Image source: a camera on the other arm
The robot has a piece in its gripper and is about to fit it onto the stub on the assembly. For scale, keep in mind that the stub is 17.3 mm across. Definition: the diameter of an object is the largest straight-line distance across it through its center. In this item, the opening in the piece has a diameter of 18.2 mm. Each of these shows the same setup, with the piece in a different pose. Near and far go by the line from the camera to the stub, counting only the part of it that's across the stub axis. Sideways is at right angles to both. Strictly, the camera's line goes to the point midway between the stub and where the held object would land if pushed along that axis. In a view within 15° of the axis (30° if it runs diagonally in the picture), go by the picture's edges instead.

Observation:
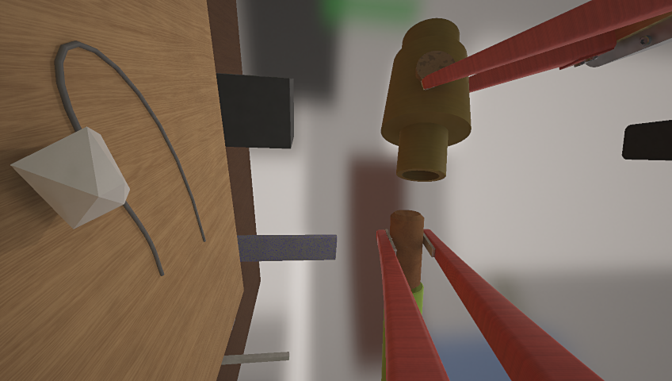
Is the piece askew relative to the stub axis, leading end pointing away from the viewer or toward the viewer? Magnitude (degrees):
toward, 22°
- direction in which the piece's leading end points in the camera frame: [-0.13, 0.97, -0.19]

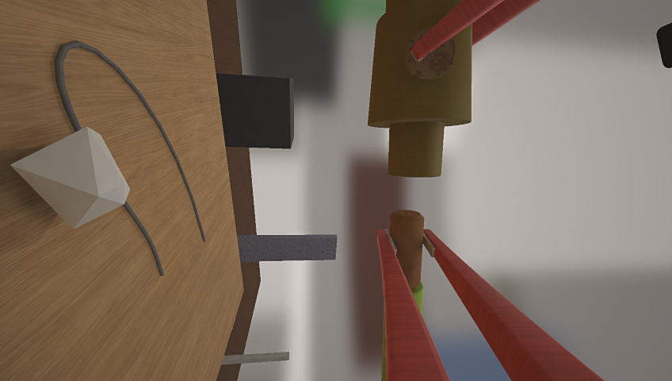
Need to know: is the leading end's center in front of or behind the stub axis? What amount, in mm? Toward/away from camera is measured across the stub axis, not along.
in front, 9.1 mm
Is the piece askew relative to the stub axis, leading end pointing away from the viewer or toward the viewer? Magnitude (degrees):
0°
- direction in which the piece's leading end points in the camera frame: [0.00, 0.99, 0.17]

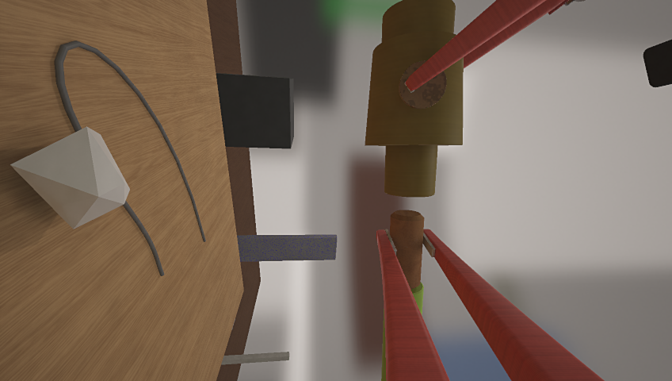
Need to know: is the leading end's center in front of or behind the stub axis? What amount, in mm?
in front, 5.4 mm
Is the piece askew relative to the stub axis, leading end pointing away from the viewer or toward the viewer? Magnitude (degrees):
0°
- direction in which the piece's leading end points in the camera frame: [0.00, 0.99, 0.17]

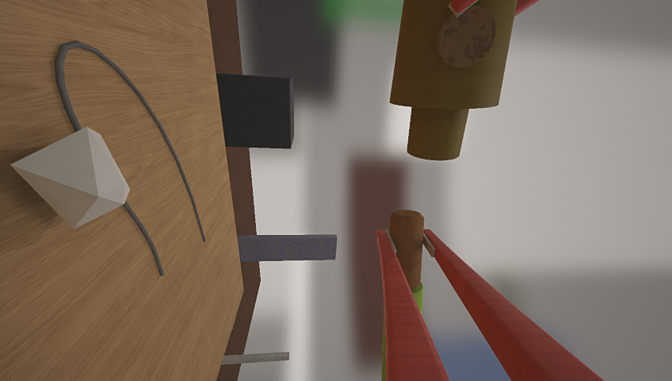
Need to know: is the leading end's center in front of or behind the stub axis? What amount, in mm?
in front, 1.5 mm
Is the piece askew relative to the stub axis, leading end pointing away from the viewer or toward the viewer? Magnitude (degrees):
away, 16°
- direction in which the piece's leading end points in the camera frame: [0.02, 0.90, 0.43]

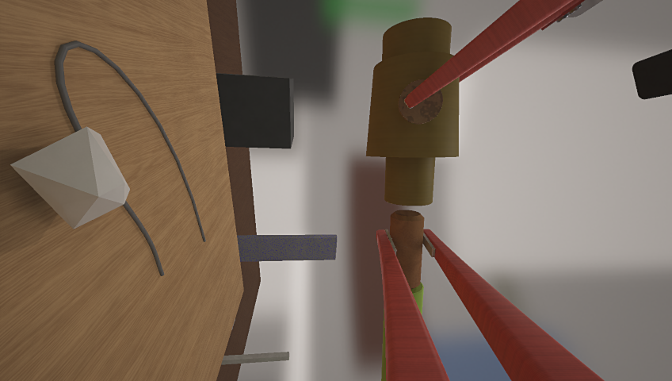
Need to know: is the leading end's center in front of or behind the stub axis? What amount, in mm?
0.0 mm
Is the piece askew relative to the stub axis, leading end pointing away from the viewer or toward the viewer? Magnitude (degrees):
0°
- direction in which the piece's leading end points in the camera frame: [0.00, 0.99, 0.17]

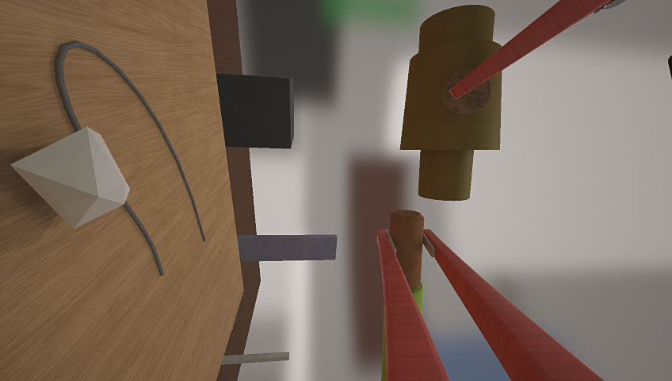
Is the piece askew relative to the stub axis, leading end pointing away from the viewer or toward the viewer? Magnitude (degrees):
0°
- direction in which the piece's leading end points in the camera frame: [0.00, 0.99, 0.17]

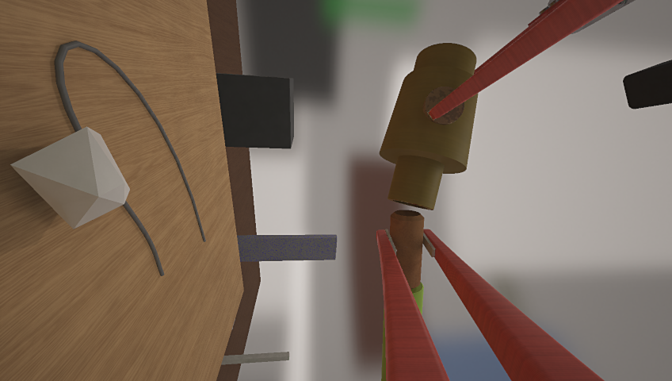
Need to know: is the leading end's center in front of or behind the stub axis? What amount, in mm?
behind, 1.3 mm
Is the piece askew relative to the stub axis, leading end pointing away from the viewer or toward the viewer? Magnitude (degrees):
toward, 16°
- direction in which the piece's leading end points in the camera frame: [-0.25, 0.97, -0.04]

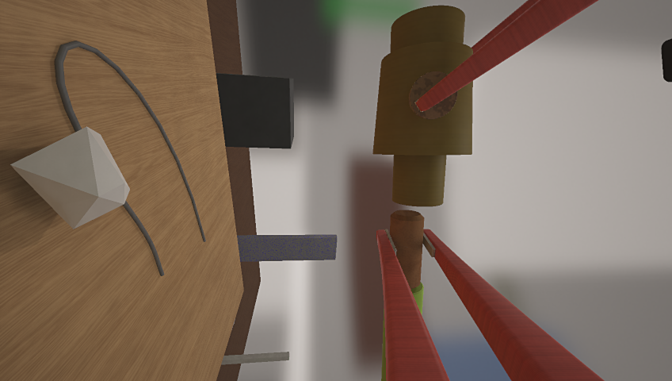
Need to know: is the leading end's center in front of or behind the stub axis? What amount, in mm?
in front, 5.4 mm
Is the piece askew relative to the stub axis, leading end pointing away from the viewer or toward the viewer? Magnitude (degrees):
0°
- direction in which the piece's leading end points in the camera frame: [0.00, 0.99, 0.17]
